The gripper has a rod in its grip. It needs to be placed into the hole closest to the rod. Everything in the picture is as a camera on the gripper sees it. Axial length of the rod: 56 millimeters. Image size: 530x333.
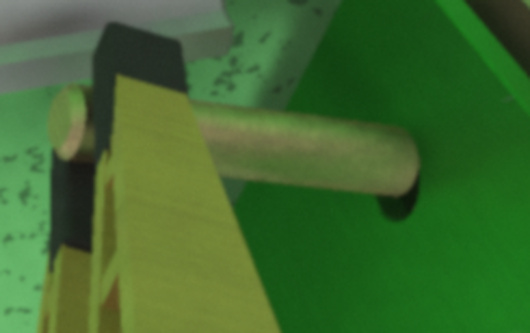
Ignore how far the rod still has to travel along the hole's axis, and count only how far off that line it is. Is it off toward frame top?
Yes

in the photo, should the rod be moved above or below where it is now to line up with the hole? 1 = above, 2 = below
2

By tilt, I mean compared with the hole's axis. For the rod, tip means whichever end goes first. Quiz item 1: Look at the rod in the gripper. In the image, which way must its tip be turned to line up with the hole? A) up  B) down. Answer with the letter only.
A

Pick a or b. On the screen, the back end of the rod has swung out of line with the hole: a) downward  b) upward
b

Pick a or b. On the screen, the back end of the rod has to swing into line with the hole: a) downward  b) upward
a

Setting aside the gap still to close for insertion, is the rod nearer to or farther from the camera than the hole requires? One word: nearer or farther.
nearer
